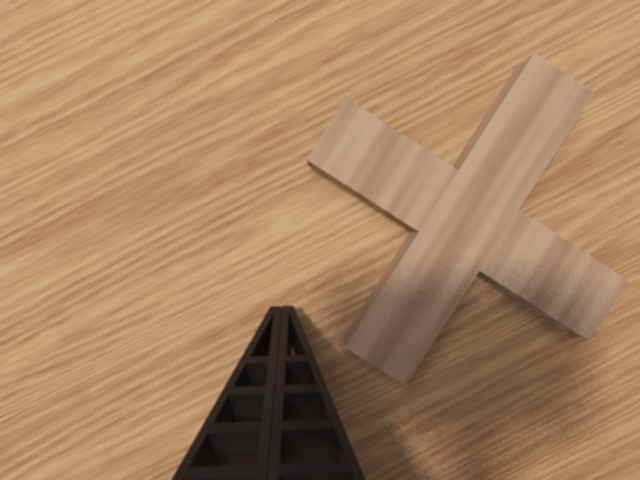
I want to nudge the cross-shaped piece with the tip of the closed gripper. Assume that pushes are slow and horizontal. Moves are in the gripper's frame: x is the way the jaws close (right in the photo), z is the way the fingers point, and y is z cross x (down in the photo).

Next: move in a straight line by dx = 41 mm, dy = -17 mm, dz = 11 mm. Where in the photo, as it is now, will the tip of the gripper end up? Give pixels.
[422, 250]

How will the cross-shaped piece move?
It slides, and turns counterclockwise by about 20° (seen from above).
